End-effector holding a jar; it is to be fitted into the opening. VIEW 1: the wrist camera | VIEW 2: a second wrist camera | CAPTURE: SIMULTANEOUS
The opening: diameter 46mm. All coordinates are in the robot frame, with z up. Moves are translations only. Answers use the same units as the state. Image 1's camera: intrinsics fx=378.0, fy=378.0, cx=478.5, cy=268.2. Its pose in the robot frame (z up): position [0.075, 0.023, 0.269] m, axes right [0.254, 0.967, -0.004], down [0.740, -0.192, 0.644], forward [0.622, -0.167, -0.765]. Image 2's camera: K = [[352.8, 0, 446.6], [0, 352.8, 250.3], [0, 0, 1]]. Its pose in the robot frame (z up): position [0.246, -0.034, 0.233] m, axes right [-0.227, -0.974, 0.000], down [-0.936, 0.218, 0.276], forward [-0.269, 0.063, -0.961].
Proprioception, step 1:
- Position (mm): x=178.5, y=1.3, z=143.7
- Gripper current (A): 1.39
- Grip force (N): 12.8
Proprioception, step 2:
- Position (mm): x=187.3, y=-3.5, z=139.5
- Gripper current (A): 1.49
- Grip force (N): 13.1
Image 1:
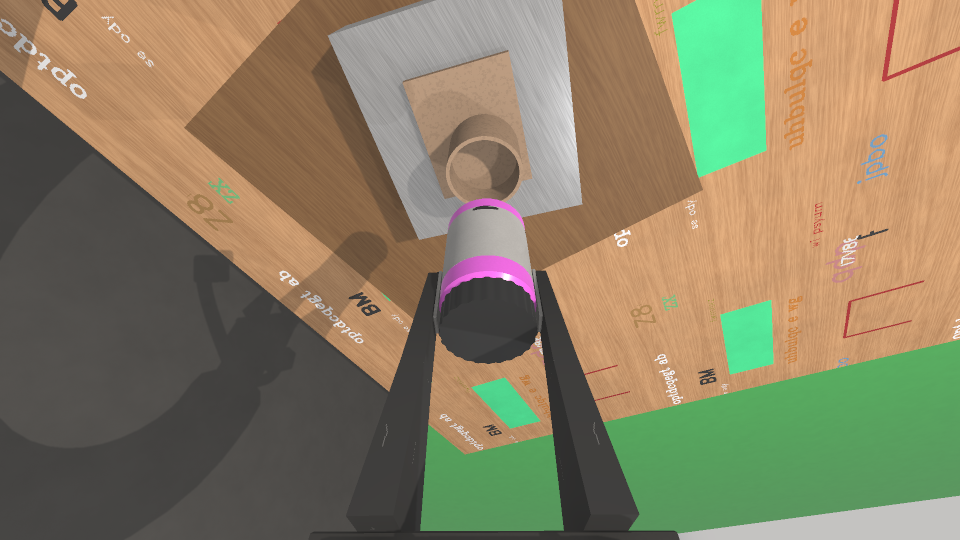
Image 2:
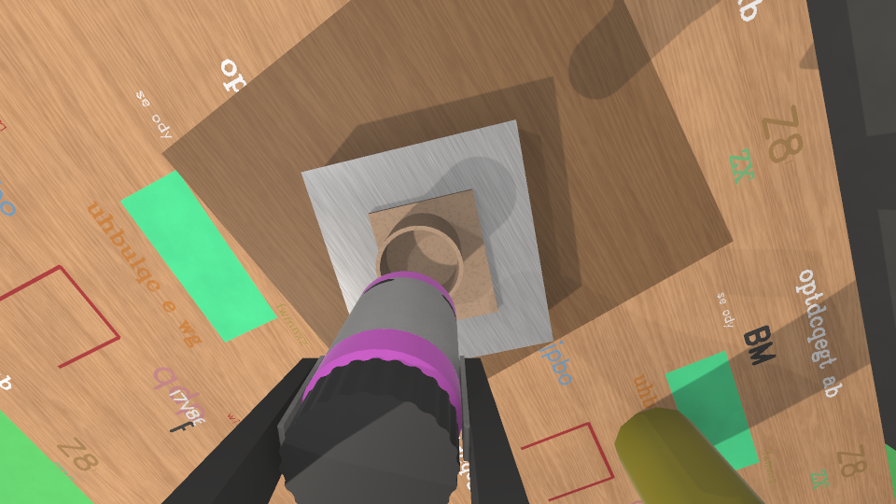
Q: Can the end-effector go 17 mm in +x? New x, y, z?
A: x=204.3, y=-3.5, z=139.5

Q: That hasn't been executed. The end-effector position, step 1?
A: x=178.5, y=1.3, z=143.7

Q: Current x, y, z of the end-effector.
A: x=187.3, y=-3.5, z=139.5

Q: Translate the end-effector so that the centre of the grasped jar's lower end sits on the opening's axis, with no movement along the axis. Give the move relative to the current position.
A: x=-1.2, y=-0.2, z=0.0
